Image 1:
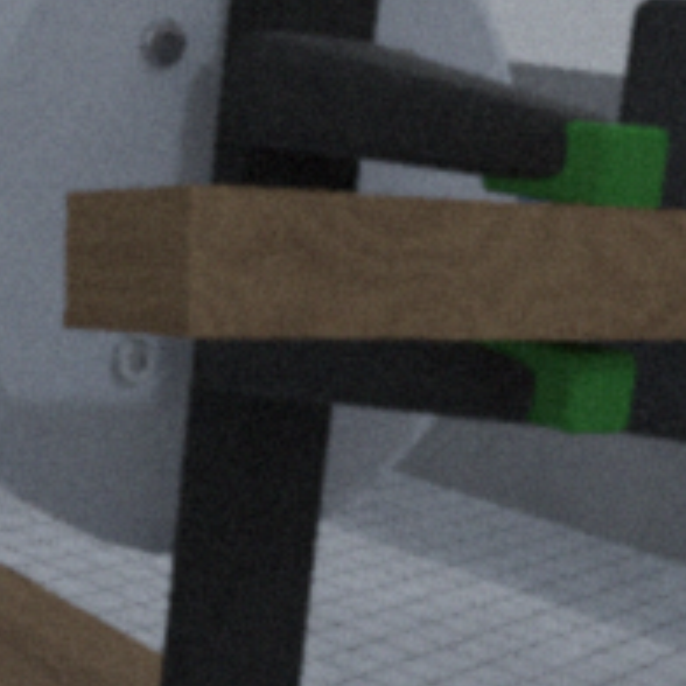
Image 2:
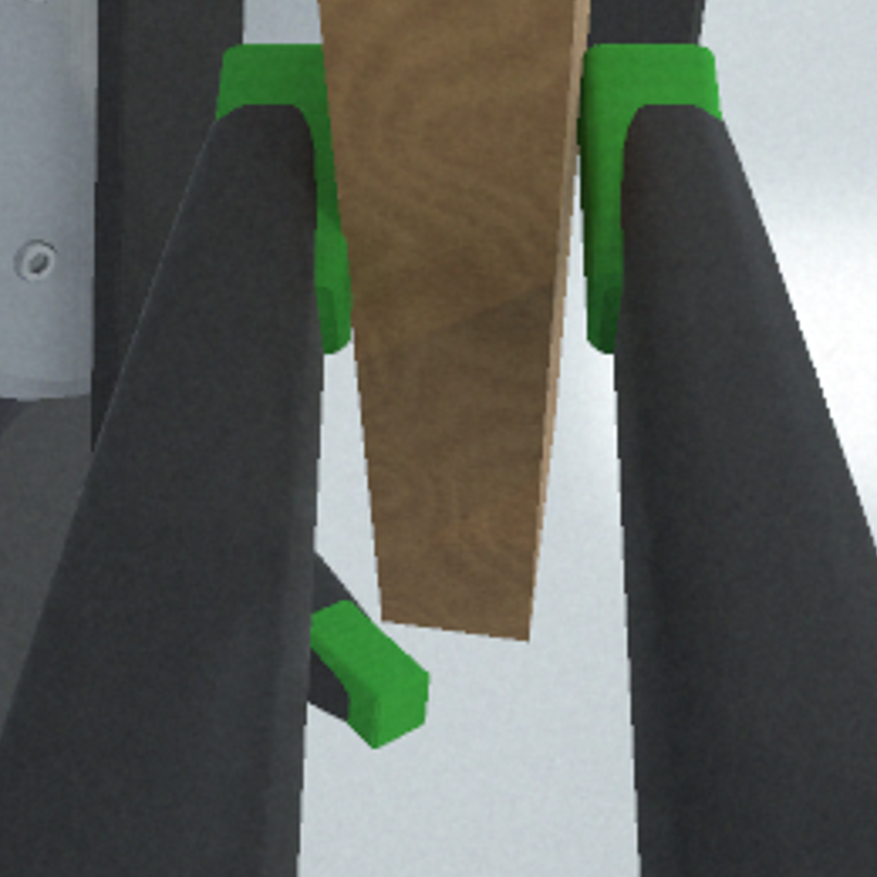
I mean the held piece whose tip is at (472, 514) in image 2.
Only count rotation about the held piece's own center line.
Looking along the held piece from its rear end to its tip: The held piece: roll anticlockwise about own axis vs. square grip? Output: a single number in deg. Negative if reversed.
-8
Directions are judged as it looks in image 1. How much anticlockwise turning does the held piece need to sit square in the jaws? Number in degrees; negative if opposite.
-8
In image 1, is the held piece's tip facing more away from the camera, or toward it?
toward
